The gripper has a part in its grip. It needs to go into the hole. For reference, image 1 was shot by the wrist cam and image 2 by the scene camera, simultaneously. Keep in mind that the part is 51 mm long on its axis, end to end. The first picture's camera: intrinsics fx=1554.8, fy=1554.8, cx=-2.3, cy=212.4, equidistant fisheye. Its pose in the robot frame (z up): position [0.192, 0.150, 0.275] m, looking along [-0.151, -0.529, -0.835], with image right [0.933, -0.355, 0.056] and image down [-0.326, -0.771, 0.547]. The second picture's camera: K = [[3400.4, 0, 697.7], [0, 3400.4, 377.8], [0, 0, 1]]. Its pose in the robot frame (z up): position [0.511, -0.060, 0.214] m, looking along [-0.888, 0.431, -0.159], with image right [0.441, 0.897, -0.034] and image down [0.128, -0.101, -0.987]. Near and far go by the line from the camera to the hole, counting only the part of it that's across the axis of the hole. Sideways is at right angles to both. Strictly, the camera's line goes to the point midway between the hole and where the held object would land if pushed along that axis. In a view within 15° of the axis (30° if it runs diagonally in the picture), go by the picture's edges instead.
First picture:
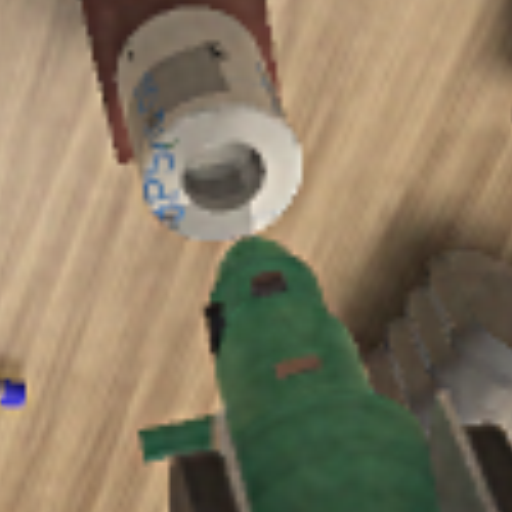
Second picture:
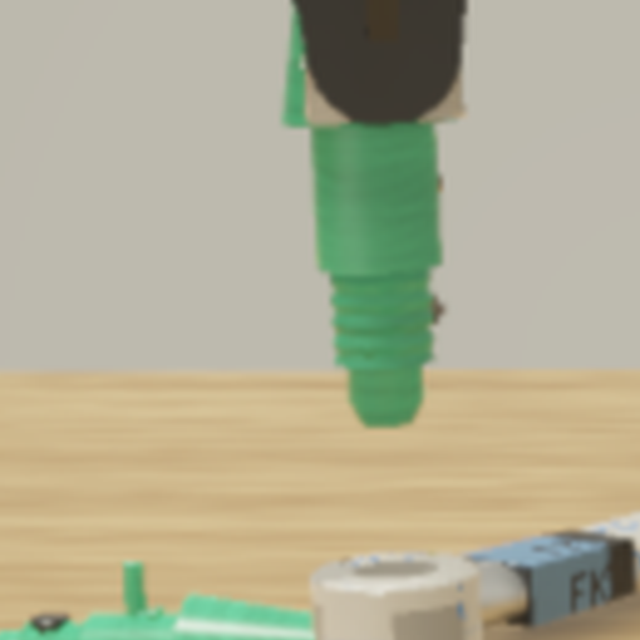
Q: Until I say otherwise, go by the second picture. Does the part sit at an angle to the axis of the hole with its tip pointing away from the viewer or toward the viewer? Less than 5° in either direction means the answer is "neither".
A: neither
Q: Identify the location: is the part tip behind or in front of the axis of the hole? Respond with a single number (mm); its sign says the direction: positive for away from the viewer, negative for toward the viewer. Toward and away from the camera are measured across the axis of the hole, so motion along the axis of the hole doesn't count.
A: 0.0
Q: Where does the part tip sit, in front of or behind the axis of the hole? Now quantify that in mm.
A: 0.0 mm
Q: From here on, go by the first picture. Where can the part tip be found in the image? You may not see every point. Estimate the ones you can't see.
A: (251, 258)
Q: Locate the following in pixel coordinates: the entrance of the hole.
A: (223, 176)
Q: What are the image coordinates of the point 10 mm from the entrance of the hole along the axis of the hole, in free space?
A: (241, 229)
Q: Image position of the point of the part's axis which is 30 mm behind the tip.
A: (319, 469)
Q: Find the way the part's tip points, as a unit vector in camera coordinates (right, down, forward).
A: [-0.06, -0.55, 0.84]
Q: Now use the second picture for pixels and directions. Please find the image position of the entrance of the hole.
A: (394, 569)
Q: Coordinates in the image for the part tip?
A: (387, 423)
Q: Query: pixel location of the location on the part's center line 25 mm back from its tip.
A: (375, 178)
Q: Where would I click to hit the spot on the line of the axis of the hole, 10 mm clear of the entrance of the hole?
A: (390, 473)
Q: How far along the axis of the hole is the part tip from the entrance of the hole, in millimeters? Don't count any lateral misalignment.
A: 15.1 mm
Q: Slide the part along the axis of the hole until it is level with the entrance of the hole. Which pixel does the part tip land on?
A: (394, 569)
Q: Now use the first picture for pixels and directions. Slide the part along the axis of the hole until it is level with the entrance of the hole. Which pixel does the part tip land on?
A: (223, 176)
